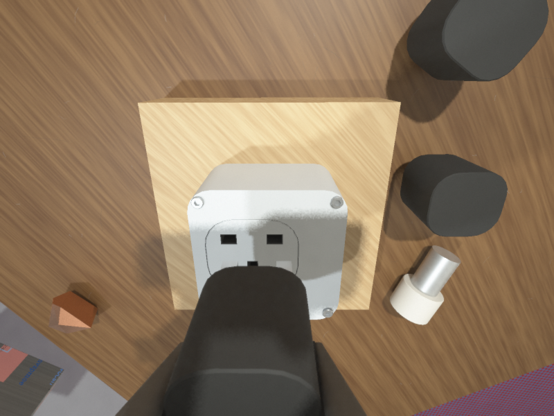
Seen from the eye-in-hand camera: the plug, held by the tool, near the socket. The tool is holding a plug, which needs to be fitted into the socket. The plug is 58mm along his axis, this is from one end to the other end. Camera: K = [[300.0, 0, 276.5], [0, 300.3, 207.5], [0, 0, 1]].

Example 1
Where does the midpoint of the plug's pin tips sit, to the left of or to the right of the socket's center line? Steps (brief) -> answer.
Tip at [258, 283], socket at [252, 256]
Gap along the axis ≈ 20.4 mm
Pushed straight in, it lands at [260, 256]
Its miss has a component of 8.2 px to the right
Scale that way ≈ 2.04 px/mm
Offset = 8.2 / 2.04 = 4.0 mm
Answer: right
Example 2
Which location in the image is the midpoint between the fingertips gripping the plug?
[251, 348]
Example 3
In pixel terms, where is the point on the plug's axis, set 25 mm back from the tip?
[253, 328]
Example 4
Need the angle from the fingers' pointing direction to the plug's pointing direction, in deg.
0
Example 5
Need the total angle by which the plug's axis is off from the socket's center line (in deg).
0
